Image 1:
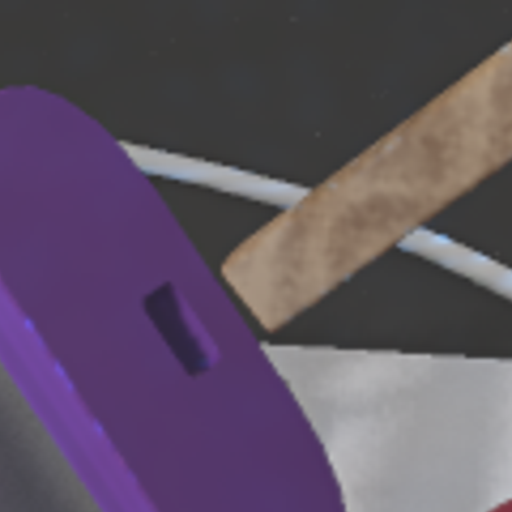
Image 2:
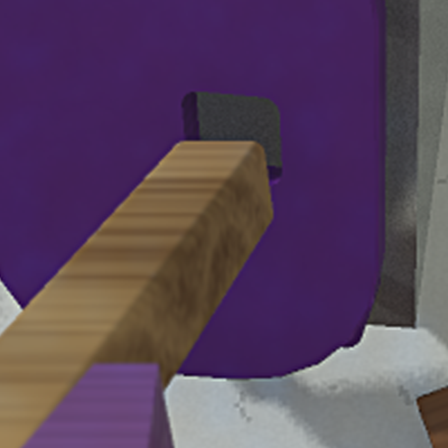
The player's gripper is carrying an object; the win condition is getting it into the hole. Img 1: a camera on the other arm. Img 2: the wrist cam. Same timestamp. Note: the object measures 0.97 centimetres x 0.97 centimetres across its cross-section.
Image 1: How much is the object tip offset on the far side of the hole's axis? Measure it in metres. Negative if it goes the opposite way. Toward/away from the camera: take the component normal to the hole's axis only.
0.002

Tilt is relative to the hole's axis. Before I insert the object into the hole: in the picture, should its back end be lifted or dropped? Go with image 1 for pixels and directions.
Dropped

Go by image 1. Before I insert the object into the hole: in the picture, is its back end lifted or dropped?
Lifted

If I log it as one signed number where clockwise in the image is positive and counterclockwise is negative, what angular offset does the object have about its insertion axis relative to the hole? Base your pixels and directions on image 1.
-5.5°
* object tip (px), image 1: [254, 290]
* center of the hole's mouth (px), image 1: [181, 329]
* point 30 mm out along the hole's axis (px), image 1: [388, 192]
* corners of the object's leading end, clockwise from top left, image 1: [239, 244], [291, 309], [270, 336], [217, 270]
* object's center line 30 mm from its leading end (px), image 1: [459, 139]
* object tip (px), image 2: [225, 182]
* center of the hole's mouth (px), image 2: [232, 139]
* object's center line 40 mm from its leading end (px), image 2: [79, 373]
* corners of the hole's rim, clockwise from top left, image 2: [180, 89], [278, 98], [282, 186], [188, 178]
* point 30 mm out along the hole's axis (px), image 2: [143, 264]
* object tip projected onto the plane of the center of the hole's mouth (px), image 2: [248, 147]
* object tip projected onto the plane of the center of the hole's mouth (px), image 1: [191, 332]

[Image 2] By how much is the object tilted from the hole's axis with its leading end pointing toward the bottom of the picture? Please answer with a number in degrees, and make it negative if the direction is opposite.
2.8

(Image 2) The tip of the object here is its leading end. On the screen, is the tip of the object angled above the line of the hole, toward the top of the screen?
No

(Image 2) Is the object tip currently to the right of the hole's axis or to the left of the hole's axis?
right
